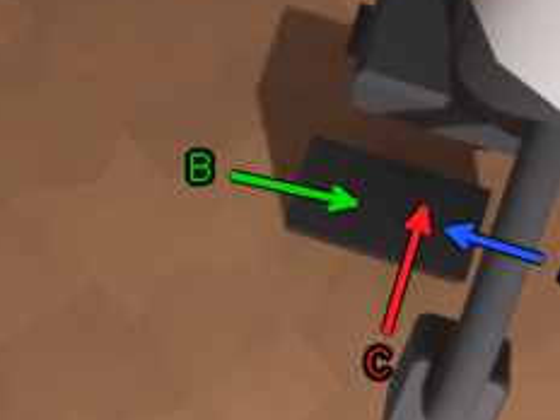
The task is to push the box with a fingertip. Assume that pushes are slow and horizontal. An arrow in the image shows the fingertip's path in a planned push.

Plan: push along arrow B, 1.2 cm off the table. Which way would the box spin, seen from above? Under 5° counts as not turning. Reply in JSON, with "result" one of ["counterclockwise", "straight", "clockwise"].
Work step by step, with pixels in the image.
The push goes from [233, 175] to [352, 202].
In the image, it goes mostly right.
The center of mass is at [385, 211].
The push's line passes through the center of mass.
Pushing right, through the center of mass, slides it with almost no turn.
Answer: {"result": "straight"}
